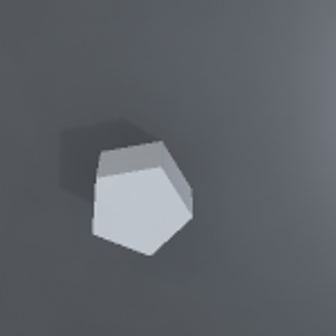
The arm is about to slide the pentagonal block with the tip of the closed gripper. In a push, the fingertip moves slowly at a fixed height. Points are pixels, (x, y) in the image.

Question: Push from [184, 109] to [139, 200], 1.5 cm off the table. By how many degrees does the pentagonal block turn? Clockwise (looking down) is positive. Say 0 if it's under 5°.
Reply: 0
